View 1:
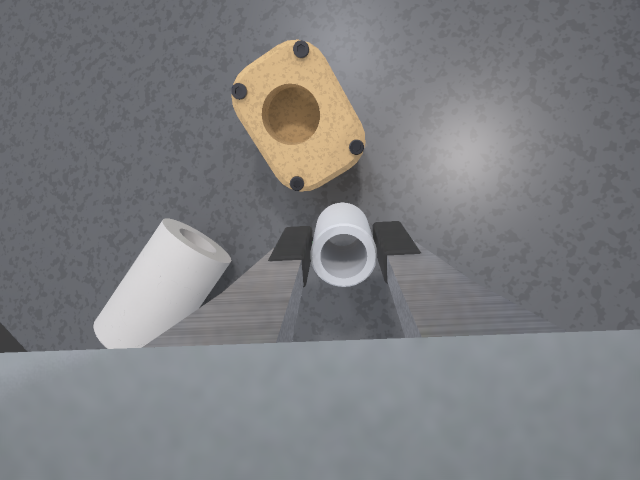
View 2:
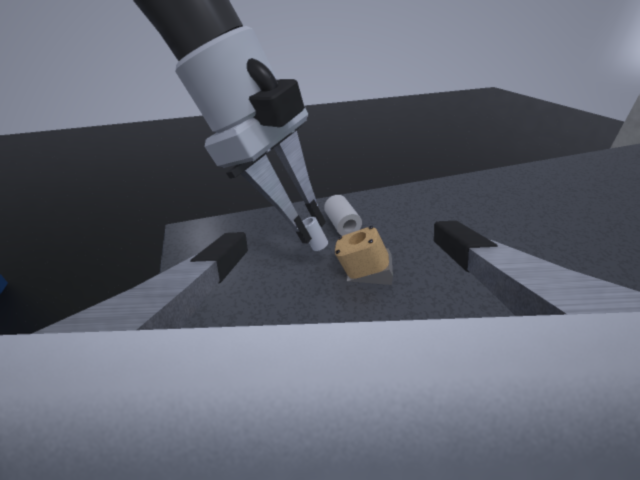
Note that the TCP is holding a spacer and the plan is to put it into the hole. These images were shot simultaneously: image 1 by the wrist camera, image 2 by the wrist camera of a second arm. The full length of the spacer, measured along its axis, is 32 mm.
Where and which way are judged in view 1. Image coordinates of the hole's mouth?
(290, 115)
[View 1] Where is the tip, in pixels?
(342, 228)
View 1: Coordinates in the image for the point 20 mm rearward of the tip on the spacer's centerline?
(343, 244)
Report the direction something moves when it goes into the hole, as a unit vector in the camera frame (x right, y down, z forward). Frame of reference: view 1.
[0.01, -0.30, 0.95]
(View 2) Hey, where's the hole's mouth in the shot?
(357, 238)
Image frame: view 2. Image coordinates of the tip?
(320, 245)
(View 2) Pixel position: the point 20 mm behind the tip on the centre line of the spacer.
(312, 230)
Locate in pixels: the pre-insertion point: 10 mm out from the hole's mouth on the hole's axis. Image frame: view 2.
(353, 230)
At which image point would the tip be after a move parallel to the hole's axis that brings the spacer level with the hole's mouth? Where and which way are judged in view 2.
(321, 247)
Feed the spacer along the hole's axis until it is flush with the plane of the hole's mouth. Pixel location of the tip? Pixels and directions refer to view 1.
(341, 226)
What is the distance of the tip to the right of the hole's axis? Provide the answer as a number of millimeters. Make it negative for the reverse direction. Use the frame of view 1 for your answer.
18
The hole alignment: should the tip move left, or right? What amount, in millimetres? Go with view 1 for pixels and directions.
18 mm left
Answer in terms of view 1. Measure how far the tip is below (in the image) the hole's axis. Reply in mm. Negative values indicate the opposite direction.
39
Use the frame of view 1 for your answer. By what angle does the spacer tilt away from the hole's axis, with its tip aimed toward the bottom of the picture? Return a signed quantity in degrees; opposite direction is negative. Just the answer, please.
1
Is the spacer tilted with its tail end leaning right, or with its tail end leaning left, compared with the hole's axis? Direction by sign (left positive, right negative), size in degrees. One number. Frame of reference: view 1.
2
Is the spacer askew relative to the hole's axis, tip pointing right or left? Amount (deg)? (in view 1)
2° right
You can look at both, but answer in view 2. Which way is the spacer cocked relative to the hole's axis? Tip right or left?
Left
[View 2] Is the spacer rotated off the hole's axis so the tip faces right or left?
Left
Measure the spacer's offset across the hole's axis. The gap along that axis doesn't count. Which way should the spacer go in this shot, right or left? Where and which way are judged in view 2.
It should go right.
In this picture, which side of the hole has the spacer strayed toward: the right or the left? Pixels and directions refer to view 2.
It has strayed toward the left.
